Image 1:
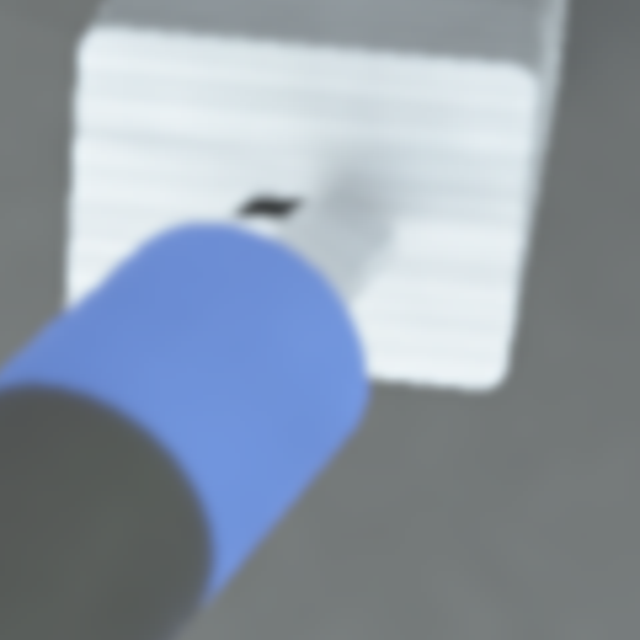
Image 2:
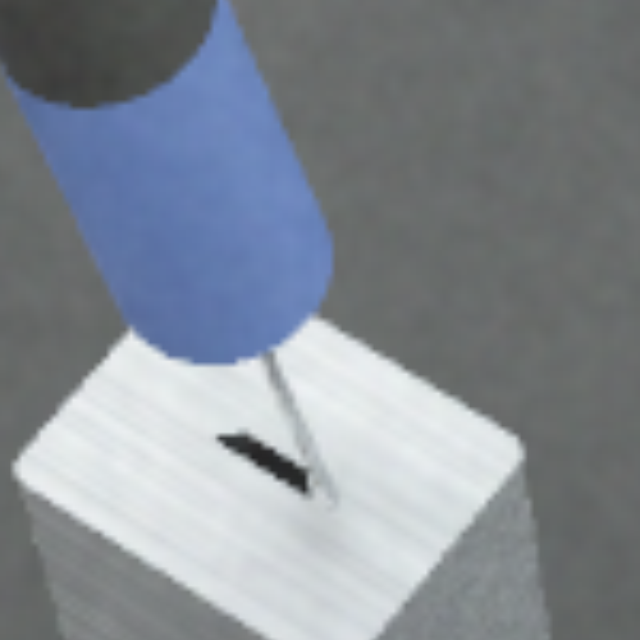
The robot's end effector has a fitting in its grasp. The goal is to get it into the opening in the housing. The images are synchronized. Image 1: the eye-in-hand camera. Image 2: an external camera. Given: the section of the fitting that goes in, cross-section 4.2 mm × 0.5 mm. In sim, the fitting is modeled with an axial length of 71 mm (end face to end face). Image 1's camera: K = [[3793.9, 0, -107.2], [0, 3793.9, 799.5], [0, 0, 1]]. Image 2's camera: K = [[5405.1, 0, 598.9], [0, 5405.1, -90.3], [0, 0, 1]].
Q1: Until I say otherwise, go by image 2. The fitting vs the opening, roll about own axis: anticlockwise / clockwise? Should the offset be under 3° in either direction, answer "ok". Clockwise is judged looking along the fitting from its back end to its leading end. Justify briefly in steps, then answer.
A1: Across its leading end, its midline runs from (316, 482) to (328, 476)
Matched to the opening, that would run from (318, 484) to (326, 474)
So it's rolled about 28° clockwise
=> clockwise
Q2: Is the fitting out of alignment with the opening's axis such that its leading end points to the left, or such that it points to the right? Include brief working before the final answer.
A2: Leading end at (322, 479)
20 mm back along its center line: (182, 179)
If it were straight, that would be at (269, 221)
The difference has a component of 76.2 px to the left
At about 25.62 px/mm, that's 76.2 / 25.62 = 3.0 mm
Its back end leans asin(3.0 / 20) = 9° that way, so its leading end points to the right
=> right
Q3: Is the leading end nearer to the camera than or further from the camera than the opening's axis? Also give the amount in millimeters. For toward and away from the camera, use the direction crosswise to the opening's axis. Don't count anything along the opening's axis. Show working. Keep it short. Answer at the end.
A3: Image 2: leading end at (322, 479), opening at (268, 459)
Image 1: leading end at (362, 214), opening at (294, 210)
Let g be the gap along the axis, d the offset away from image 2's camera, and s the offset to the right in image 2
s ≈ 2.0 mm
In image 2 it looks -1.3 mm out along the axis: 0.52 g + 0.86 d - 0.01 s = -1.3
In image 1 it looks -0.7 mm out along the axis: 0.36 g - 0.44 d - 0.82 s = -0.7
Solving: g = 0.5 mm, d = -1.8 mm
=> nearer, 1.8 mm
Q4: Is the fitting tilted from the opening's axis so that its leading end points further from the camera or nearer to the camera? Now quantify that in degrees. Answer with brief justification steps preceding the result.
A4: If it were straight, the fitting would be seen about 31° from end-on
It's seen about 40° from end-on
Its back end leans 40 - 31 = 9° further from the camera, so its leading end points nearer to the camera
=> nearer, 9°
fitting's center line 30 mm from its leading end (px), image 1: (77, 512)
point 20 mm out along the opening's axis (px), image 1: (227, 408)
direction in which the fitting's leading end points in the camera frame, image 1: [0.41, -0.45, 0.79]
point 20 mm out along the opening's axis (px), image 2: (211, 201)
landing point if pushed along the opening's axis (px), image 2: (323, 485)
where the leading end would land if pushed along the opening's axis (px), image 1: (363, 209)
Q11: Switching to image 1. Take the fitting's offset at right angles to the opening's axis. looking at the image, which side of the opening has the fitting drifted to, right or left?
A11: right
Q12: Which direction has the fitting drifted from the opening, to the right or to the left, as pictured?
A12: It has drifted to the right.
